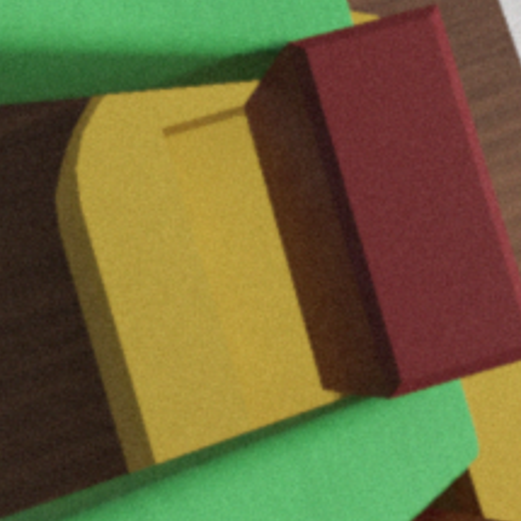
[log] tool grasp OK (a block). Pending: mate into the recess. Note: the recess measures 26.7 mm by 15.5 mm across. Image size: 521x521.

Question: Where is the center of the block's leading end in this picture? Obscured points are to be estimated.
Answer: [341, 229]

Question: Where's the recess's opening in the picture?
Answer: [302, 260]

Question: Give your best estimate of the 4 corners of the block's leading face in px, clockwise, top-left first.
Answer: [255, 114], [353, 88], [429, 346], [328, 375]

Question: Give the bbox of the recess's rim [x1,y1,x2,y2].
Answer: [161, 76, 444, 457]

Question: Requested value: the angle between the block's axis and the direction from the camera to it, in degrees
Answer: 9.9 degrees

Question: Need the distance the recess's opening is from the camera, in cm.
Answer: 13.8 cm

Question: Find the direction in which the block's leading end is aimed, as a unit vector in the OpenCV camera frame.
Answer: [-0.10, 0.22, 0.97]

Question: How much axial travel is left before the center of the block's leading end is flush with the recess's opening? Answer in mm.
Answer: Can't tell exactly from nearly end-on: about 15 to 30 mm. A look from the side would settle it.

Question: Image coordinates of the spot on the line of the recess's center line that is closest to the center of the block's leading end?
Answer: [349, 237]

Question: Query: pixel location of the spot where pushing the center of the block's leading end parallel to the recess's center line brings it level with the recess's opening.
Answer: [294, 253]

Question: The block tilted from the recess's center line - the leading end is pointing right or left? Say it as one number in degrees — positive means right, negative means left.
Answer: 3.1

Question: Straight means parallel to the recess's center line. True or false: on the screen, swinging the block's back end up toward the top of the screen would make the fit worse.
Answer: False

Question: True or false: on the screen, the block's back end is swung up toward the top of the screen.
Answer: False

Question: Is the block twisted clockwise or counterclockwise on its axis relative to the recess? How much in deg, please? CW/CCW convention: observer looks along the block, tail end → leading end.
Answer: clockwise, 1.7 degrees

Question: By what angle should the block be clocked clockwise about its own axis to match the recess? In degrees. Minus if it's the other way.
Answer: -1.7

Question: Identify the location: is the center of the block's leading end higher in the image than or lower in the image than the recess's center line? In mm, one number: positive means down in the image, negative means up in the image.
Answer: -0.6

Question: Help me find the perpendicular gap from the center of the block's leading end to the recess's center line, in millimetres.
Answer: 0.8 mm
